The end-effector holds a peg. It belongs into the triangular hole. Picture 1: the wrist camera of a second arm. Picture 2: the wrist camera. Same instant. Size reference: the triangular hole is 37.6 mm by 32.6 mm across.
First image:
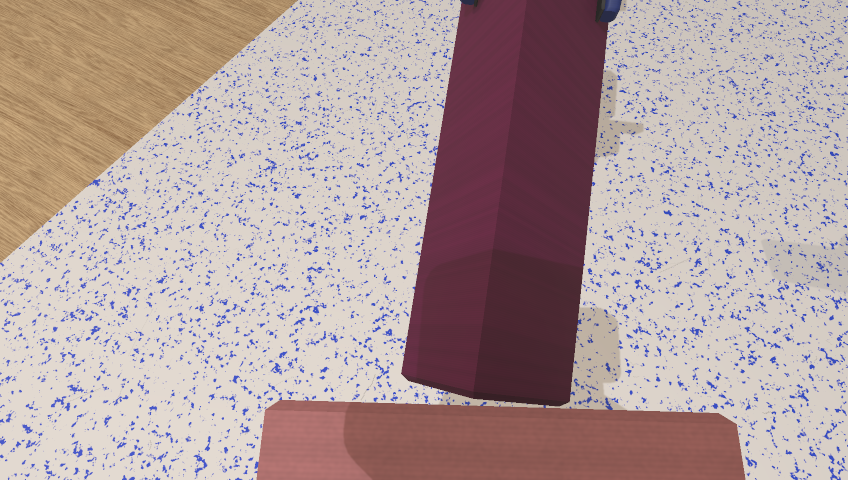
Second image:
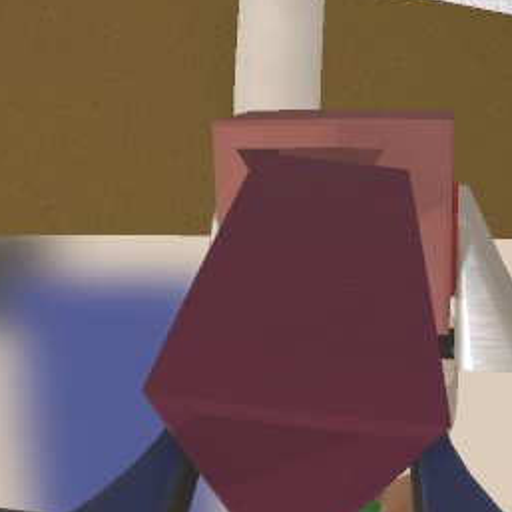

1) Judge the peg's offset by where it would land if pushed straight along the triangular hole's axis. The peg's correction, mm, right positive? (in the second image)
-6.0 mm
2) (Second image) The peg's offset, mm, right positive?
6.0 mm
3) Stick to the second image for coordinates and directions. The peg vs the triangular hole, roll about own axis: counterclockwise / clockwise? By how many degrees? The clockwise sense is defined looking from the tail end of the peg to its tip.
8° clockwise
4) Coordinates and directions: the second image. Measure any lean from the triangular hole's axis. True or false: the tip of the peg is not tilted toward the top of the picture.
False
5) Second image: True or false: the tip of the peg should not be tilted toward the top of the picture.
True
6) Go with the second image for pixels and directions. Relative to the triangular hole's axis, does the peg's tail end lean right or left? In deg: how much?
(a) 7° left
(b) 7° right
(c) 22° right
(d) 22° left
b
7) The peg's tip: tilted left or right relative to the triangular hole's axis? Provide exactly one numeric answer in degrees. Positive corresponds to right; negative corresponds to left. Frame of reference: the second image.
-7
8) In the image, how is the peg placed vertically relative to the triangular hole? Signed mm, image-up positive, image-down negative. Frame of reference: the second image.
-1.0 mm
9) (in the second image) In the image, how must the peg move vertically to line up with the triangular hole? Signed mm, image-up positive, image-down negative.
+1.0 mm
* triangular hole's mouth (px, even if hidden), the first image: (447, 421)
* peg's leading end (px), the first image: (479, 395)
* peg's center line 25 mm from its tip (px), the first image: (496, 268)
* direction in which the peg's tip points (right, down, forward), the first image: [-0.16, 0.97, -0.20]
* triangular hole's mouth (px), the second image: (309, 191)
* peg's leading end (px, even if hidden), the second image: (329, 199)
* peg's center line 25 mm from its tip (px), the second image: (323, 241)
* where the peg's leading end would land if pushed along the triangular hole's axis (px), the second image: (333, 195)
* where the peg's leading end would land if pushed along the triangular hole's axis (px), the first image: (479, 422)
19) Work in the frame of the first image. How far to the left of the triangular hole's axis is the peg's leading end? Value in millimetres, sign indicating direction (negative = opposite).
-6.0
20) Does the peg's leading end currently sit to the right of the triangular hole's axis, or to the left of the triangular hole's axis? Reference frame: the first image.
right
